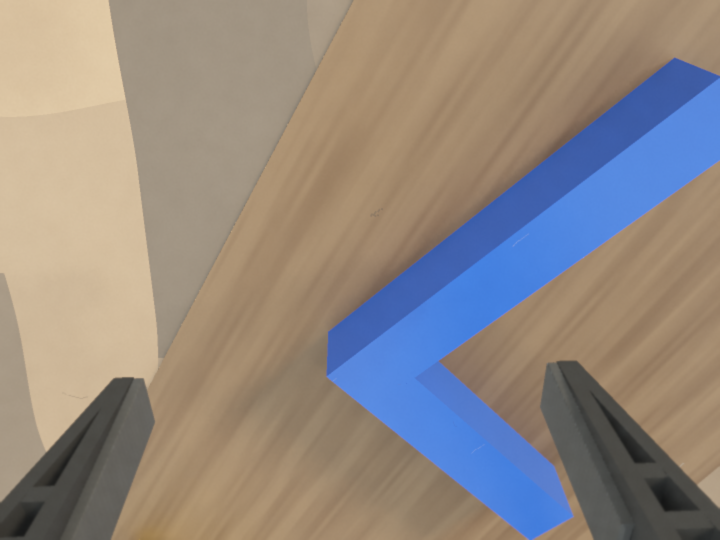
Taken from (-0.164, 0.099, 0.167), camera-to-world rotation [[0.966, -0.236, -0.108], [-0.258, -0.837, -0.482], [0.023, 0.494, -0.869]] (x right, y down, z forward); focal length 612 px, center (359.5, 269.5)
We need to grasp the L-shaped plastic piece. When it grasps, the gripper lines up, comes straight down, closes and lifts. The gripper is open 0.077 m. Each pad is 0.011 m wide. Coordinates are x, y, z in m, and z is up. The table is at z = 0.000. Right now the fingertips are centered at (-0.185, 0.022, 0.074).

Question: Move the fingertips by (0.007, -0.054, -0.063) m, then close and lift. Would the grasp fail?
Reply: No

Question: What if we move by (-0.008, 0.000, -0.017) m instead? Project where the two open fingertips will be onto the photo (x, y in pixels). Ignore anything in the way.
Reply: (139, 355) and (487, 342)

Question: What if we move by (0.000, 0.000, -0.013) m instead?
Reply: (167, 358) and (525, 344)

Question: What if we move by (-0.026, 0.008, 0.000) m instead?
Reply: (10, 397) and (406, 382)

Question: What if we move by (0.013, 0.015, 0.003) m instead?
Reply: (179, 332) and (611, 316)
